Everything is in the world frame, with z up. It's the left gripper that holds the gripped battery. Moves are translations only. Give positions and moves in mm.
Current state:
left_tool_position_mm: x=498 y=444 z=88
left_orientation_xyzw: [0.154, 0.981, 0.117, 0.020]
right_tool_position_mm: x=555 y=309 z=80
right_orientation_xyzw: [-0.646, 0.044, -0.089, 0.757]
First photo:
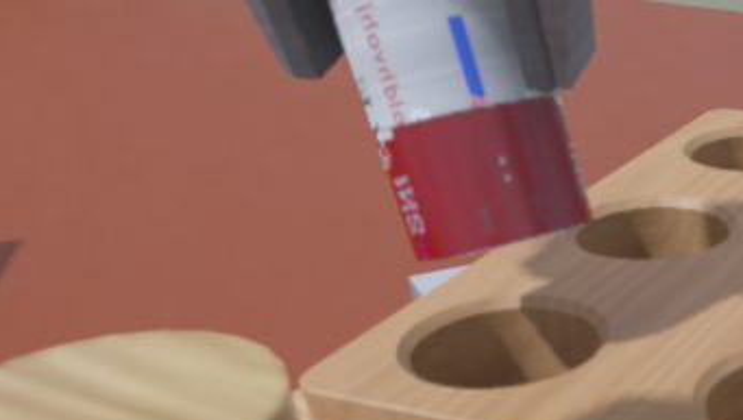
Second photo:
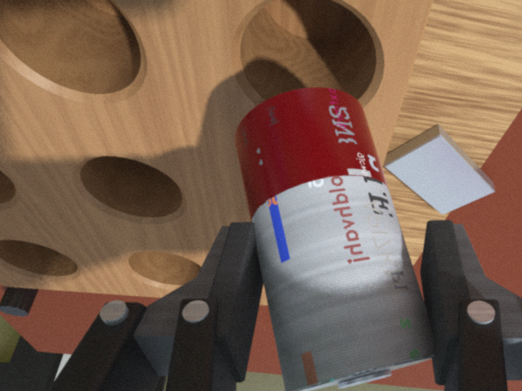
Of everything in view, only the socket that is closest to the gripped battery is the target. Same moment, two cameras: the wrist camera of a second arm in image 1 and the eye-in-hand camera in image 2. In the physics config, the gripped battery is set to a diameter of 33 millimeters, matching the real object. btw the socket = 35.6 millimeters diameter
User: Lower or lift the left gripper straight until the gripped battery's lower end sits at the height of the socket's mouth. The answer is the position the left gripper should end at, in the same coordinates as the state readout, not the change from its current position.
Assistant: x=498 y=444 z=71
